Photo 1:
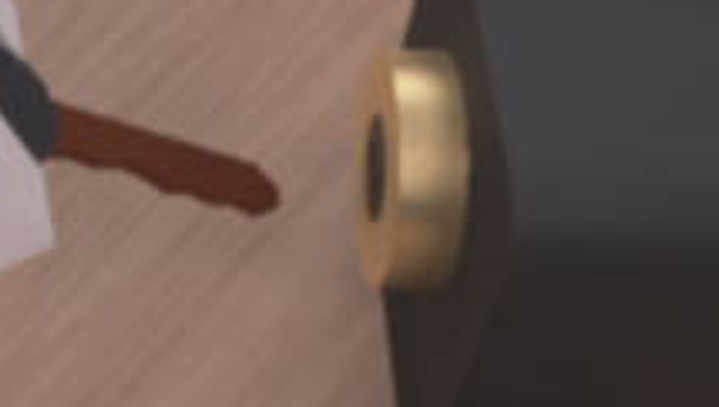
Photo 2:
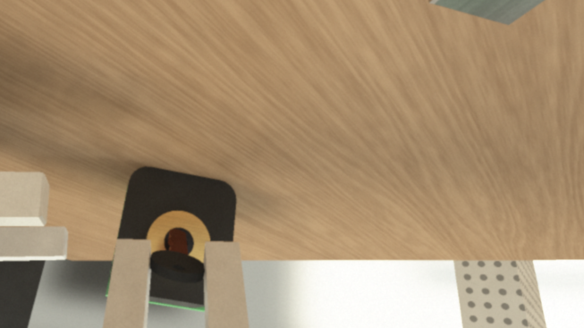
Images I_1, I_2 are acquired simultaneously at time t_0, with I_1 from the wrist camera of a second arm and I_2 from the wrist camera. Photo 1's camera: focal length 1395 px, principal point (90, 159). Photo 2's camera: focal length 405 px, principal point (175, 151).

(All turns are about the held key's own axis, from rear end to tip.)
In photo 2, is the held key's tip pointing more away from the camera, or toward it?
Away

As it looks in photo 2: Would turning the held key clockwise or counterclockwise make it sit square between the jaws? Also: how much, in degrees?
12 deg counterclockwise

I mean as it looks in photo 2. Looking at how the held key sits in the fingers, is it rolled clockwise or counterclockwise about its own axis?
Clockwise

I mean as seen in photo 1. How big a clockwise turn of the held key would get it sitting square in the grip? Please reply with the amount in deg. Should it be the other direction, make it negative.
-12
